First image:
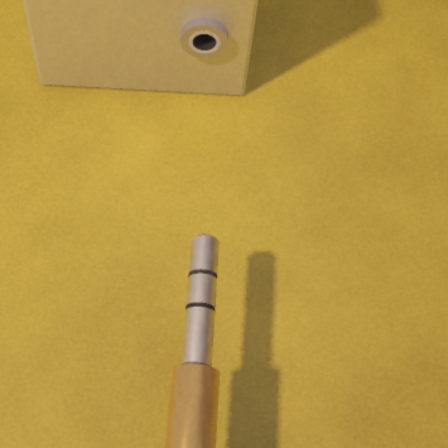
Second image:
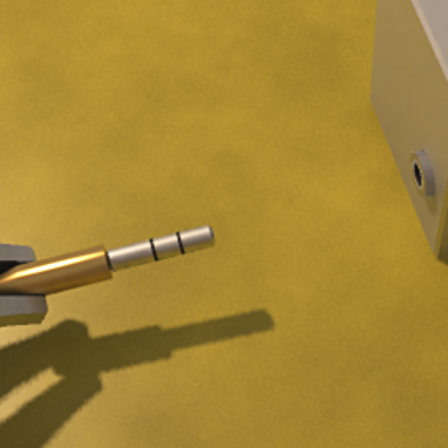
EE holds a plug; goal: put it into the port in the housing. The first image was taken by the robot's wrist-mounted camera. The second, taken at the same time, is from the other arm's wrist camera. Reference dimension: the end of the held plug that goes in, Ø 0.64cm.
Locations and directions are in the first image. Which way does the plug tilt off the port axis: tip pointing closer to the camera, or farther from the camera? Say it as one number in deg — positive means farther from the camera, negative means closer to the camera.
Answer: -3
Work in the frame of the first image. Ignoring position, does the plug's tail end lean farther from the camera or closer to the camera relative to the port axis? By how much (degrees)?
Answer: farther, 3 degrees
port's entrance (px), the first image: (204, 42)
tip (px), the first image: (205, 237)
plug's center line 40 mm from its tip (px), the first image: (192, 422)
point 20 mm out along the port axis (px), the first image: (202, 98)
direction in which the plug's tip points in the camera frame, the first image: [0.07, -0.83, 0.55]
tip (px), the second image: (213, 234)
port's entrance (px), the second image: (417, 175)
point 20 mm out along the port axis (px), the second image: (351, 192)
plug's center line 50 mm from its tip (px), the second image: (36, 279)
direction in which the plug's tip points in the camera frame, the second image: [0.96, -0.26, 0.07]
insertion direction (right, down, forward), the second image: [0.95, -0.27, 0.13]
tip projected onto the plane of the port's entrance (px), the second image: (420, 180)
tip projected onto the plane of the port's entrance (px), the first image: (211, 43)
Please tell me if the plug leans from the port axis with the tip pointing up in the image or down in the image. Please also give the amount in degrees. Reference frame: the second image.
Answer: 0 degrees
